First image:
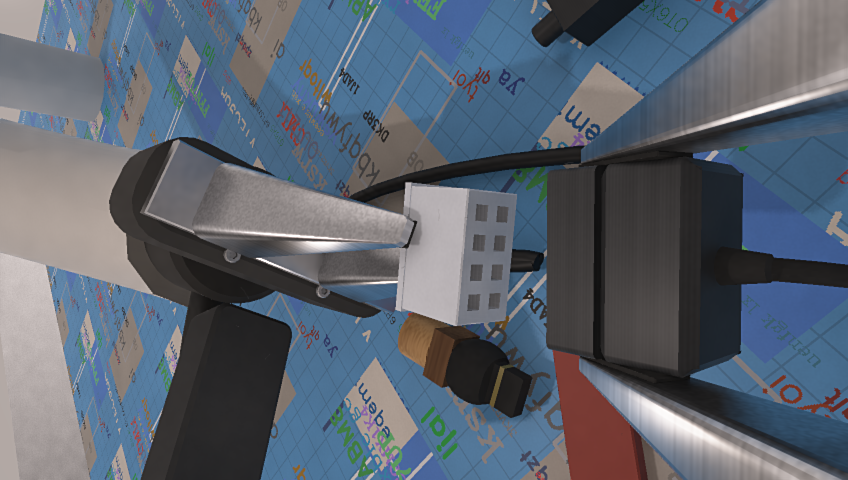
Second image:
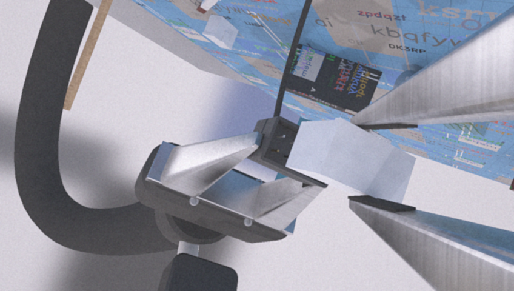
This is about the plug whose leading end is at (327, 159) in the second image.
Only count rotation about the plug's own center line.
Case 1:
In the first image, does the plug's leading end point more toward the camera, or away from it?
Toward

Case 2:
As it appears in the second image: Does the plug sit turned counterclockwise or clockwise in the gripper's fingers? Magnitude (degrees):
Clockwise, 21.1 deg

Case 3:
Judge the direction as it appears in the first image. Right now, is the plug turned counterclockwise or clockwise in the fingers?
Counterclockwise
